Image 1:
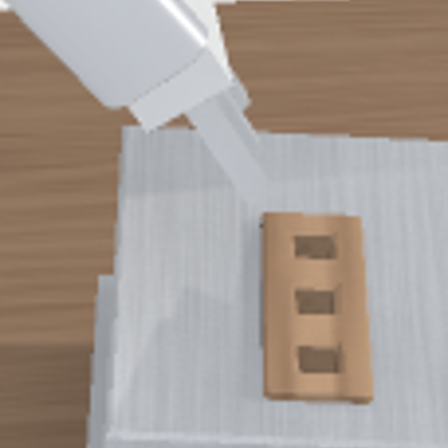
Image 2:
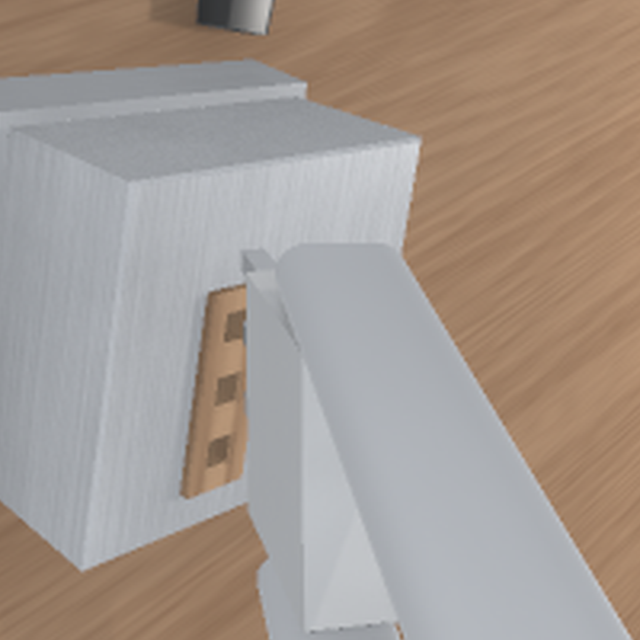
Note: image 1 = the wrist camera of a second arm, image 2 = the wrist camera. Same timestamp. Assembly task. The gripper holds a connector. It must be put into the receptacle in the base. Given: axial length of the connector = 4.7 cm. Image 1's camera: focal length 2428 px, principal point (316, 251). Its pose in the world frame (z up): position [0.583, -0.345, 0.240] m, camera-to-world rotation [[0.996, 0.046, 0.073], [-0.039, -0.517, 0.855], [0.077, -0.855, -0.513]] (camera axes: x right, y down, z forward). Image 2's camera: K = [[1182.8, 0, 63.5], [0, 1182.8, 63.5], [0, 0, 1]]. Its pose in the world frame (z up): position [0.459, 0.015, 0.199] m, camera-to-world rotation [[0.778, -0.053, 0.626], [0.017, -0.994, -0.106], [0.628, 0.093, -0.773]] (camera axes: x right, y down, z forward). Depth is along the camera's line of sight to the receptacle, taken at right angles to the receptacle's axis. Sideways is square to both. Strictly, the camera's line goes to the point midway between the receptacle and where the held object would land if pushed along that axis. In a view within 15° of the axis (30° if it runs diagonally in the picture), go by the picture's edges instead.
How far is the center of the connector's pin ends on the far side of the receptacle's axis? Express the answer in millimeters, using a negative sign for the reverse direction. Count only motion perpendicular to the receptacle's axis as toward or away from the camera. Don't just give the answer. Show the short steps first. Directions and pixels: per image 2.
Image 2: tip at (254, 331), receptacle at (229, 391)
Image 1: tip at (248, 147), receptacle at (315, 298)
Let g be the gap along the axis, d the offset away from image 2's camera, and s the offset downward in image 2
s ≈ -10.6 mm
In image 2 it looks -1.1 mm out along the axis: 0.82 g + 0.57 d + 0.02 s = -1.1
In image 1 it looks -11.6 mm across the axis (right is positive): 0.9 d - 0.43 s = -11.6
Solving: g = 11.4 mm, d = -18.0 mm
=> -18.0
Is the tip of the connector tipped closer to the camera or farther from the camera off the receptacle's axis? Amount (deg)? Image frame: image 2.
Farther, 29°
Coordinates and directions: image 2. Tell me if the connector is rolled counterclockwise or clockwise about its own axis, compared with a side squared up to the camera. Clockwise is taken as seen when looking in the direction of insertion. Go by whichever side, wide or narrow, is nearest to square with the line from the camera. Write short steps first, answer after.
Across its tip, its midline runs from (243, 332) to (265, 330)
Square to the camera, that would run from (244, 337) to (263, 325)
So it's rolled about 29° clockwise
=> Clockwise
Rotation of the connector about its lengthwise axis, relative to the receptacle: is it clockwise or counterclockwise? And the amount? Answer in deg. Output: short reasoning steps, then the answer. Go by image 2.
Across its tip, its midline runs from (243, 332) to (265, 330)
Matched to the receptacle, that would run from (243, 331) to (265, 332)
So it's rolled about 8° counterclockwise
=> Counterclockwise, 8°
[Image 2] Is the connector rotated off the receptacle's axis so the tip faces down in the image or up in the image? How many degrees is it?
Up, 15°
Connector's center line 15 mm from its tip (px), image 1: (195, 68)
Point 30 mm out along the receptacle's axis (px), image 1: (334, 121)
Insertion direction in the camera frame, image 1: [-0.08, 0.78, 0.63]
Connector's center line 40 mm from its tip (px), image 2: (338, 464)
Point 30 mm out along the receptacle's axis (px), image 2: (369, 475)
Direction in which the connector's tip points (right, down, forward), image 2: [-0.11, -0.20, 0.97]
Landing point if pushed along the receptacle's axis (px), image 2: (202, 304)
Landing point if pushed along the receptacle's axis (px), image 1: (242, 212)
